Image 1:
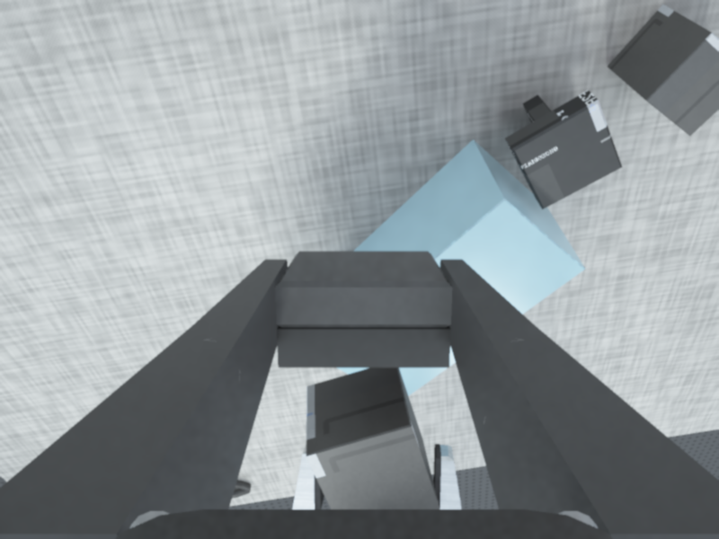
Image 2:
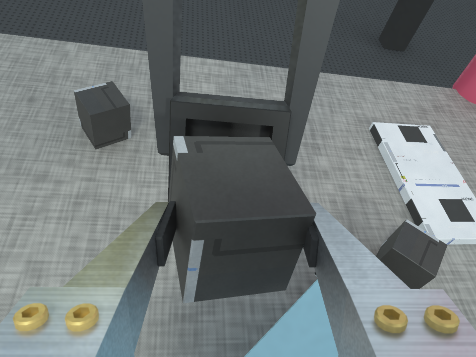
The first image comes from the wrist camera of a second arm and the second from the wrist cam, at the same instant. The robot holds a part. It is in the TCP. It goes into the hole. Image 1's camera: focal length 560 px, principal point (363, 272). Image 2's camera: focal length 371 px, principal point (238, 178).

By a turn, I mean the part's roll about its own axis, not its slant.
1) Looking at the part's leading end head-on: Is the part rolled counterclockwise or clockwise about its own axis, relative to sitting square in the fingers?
Counterclockwise

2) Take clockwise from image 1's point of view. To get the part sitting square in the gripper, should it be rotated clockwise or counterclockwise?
Clockwise

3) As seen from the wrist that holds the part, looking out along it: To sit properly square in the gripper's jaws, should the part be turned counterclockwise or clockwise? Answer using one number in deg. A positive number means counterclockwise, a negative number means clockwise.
9.8

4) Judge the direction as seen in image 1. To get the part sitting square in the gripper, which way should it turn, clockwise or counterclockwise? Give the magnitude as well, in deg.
Clockwise, 9.8 deg
